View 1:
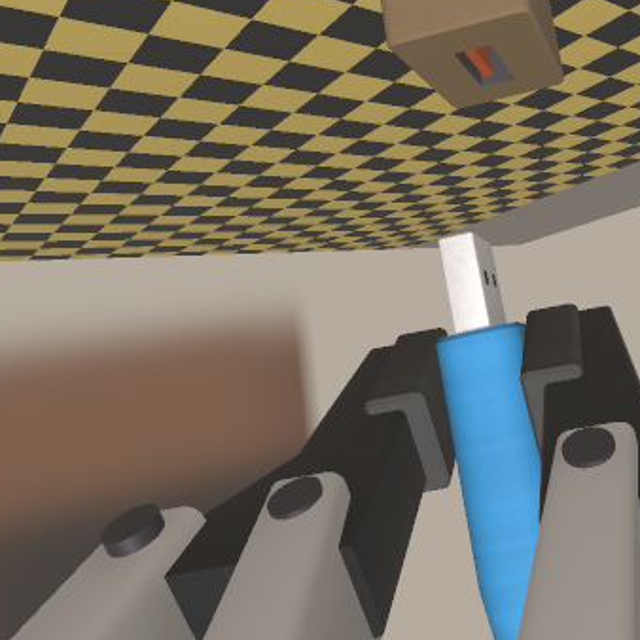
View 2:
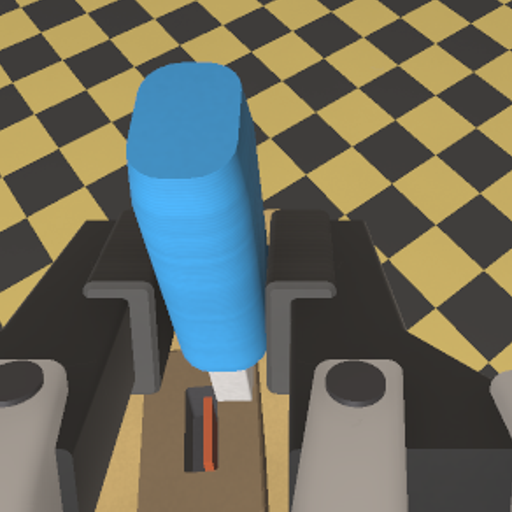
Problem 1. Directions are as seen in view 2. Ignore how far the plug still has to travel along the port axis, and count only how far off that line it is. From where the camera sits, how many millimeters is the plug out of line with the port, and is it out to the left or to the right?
6.8 mm, to the right
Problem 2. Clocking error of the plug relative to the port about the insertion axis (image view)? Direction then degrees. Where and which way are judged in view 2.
CW 5 deg
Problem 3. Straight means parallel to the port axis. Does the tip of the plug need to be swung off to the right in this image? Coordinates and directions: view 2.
No.
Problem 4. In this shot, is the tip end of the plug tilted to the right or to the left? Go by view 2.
It's tilted to the right.
